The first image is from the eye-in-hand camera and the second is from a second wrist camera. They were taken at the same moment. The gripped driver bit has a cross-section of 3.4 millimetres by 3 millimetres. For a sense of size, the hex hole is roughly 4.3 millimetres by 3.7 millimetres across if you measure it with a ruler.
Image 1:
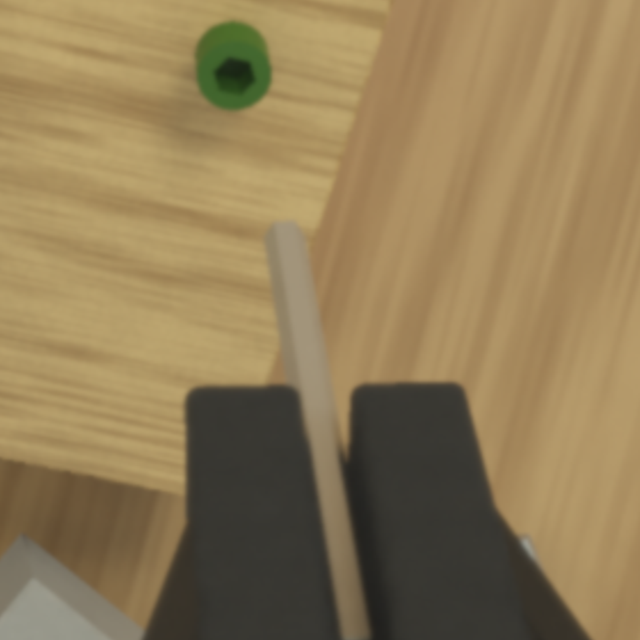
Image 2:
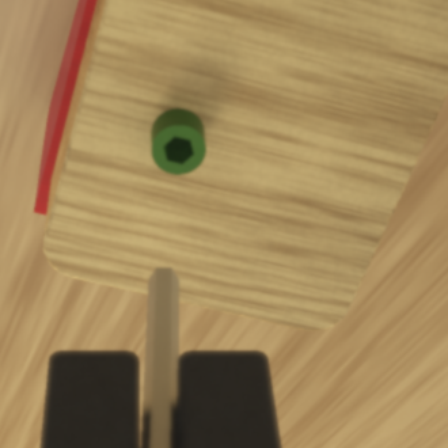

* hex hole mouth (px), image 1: [234, 76]
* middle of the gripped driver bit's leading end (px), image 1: [283, 234]
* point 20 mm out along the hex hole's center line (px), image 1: [246, 168]
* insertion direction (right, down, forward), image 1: [-0.01, -0.44, 0.90]
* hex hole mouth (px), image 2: [178, 150]
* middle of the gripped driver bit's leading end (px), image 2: [163, 278]
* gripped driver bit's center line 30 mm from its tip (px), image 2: [160, 427]
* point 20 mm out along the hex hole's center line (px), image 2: [182, 228]
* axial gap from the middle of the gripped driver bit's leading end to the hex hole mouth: 0.0316 m
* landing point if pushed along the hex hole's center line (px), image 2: [160, 147]
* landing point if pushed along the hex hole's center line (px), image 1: [259, 79]
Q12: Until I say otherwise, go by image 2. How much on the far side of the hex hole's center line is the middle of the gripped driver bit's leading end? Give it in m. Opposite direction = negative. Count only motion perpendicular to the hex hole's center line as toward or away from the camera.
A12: -0.0005
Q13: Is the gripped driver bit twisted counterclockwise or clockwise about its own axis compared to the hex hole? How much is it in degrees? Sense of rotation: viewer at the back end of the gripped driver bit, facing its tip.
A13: counterclockwise, 15 degrees
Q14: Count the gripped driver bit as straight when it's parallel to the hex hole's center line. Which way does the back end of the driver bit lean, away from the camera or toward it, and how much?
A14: Toward the camera, 6 degrees.
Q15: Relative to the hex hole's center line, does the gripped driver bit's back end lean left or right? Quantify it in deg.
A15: left, 1 degree
